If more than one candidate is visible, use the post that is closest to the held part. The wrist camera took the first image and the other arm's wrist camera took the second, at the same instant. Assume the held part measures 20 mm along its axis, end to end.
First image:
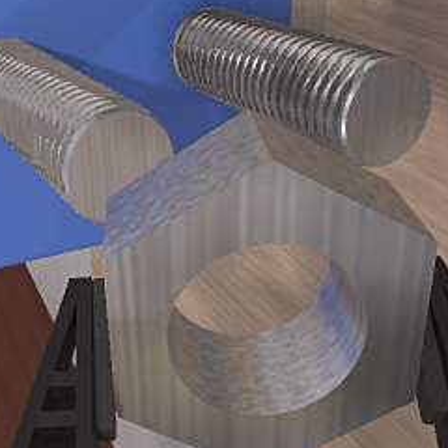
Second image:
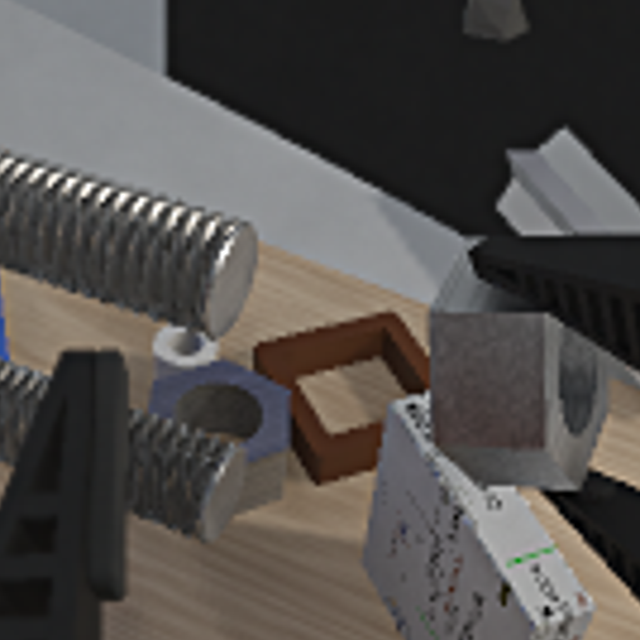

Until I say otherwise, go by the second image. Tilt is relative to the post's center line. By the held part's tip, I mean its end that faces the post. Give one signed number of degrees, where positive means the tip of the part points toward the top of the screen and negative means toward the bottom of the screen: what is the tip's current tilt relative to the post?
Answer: -16
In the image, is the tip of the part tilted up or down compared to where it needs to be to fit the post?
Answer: down
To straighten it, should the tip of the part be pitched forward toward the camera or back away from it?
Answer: The tip should be pitched forward toward the camera.
